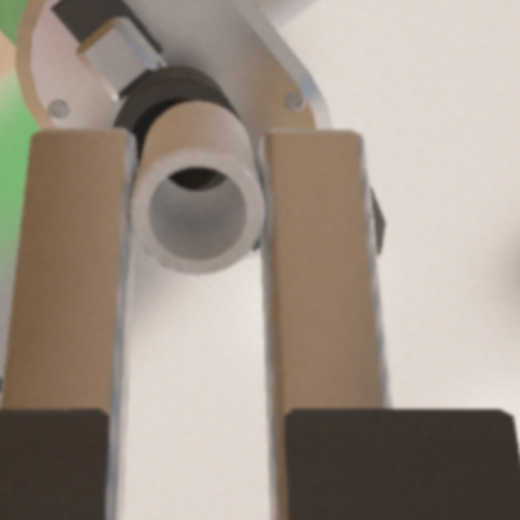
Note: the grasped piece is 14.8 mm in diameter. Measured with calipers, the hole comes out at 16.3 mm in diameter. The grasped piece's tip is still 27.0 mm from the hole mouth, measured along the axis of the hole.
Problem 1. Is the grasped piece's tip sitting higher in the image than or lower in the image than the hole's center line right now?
higher

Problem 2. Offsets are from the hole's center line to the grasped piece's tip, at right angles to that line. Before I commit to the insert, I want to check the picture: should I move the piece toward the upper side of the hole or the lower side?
Move it toward the lower side in the picture.

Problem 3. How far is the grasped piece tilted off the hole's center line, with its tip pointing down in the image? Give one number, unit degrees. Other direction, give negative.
-5

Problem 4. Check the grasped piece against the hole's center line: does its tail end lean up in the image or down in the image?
down

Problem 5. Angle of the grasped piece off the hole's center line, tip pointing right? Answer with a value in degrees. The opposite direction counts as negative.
+2

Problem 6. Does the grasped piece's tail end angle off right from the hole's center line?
no

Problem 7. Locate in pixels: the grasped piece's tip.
(197, 154)

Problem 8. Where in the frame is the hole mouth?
(177, 146)

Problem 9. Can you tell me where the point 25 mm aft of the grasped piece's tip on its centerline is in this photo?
(197, 206)

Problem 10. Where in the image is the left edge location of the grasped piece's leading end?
(144, 154)

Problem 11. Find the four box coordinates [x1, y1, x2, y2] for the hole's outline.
[129, 98, 226, 193]

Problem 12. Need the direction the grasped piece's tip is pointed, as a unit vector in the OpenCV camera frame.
[-0.01, -0.24, 0.97]

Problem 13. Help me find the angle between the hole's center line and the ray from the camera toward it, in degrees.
8°

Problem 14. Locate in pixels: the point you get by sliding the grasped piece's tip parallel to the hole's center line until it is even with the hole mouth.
(193, 129)

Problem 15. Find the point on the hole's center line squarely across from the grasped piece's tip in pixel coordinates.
(179, 174)

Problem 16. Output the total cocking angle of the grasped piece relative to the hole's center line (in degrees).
5°
